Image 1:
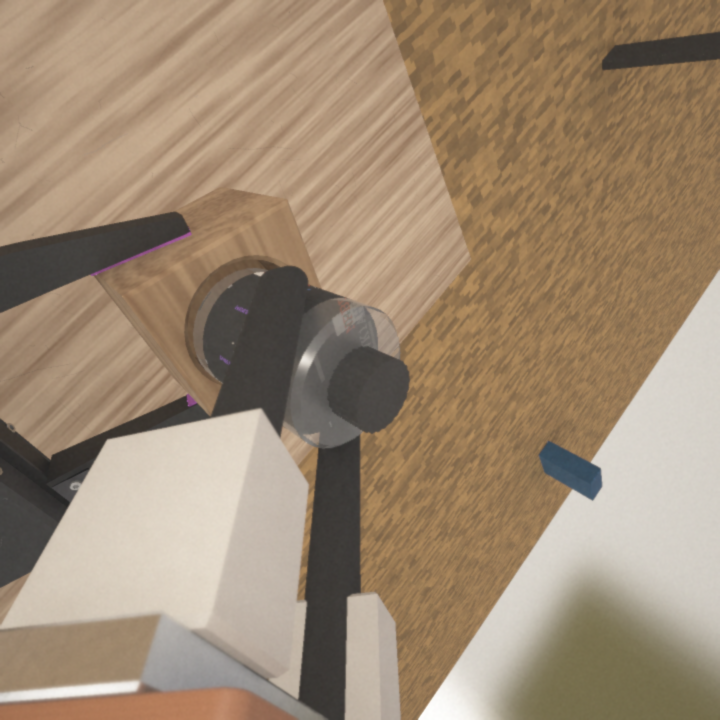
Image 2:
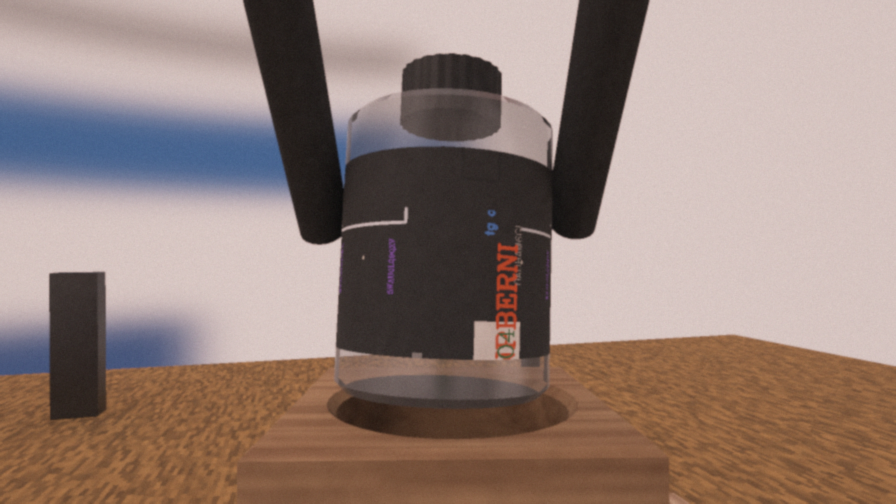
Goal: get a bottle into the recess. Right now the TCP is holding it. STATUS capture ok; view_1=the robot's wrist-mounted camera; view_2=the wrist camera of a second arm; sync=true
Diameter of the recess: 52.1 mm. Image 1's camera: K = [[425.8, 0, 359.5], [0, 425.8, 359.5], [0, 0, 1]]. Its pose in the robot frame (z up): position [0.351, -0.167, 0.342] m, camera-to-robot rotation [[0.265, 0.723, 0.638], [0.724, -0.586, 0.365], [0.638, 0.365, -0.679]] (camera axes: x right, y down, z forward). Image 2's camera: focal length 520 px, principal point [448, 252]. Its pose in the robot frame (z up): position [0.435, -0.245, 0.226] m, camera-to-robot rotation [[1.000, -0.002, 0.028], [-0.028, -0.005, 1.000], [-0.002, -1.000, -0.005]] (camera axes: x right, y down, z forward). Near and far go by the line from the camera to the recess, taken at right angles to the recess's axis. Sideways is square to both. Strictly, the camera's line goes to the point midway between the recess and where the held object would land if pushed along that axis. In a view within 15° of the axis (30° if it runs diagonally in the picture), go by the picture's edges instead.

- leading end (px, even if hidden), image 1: [247, 326]
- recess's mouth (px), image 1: [253, 324]
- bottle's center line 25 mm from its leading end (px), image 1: [286, 346]
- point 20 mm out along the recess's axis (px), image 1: [280, 340]
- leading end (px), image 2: [441, 388]
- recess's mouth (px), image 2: [452, 397]
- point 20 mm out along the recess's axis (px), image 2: [452, 310]
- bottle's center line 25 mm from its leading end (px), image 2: [445, 276]
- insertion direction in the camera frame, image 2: [0.00, 1.00, -0.02]
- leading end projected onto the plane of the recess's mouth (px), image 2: [441, 401]
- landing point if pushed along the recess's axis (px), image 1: [244, 324]
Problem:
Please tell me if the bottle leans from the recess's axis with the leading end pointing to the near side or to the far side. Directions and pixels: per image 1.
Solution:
near side
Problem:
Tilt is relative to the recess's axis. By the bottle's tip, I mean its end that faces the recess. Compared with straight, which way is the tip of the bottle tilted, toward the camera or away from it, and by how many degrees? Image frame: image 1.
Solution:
Toward the camera, 3.6°
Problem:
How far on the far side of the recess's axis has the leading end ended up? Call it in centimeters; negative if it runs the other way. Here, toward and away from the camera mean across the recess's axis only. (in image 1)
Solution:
-0.37
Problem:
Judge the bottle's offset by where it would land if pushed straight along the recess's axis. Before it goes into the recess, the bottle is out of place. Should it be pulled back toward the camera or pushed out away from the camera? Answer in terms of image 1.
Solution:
Pushed out
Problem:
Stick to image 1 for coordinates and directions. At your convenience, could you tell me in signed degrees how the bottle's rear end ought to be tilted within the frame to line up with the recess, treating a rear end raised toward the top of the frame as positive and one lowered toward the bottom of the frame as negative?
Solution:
-2.9°
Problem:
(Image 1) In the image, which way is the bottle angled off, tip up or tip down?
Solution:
Tip down
